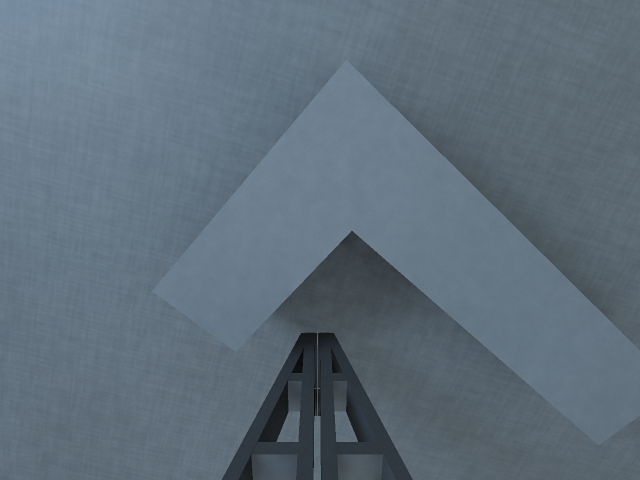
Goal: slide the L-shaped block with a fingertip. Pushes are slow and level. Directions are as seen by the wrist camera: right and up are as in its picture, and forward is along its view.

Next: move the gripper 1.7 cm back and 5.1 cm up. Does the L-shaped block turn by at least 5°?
Yes.

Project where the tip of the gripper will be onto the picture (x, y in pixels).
(317, 178)

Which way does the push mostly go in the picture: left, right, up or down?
up
